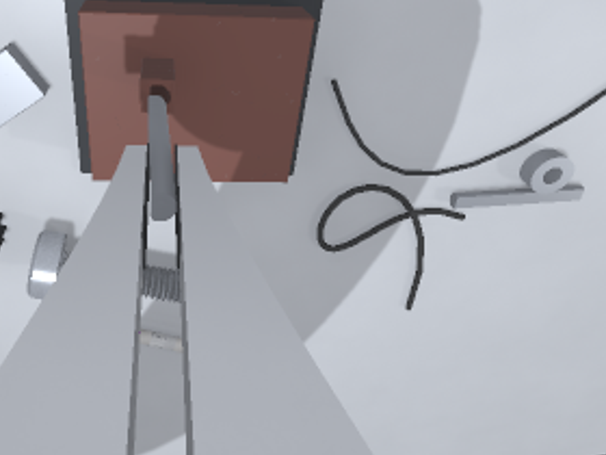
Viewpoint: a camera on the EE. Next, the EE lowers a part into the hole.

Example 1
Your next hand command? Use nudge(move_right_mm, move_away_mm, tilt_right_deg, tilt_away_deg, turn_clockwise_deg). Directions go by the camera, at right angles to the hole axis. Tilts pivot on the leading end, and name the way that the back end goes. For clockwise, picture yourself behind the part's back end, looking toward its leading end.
nudge(1.1, -3.5, -2, 0, 0)
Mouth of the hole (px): (157, 97)
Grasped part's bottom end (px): (154, 106)
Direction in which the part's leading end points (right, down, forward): [-0.09, -0.55, 0.83]
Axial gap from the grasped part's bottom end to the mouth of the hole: 0.3 mm
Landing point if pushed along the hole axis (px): (154, 105)
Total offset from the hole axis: 3.7 mm
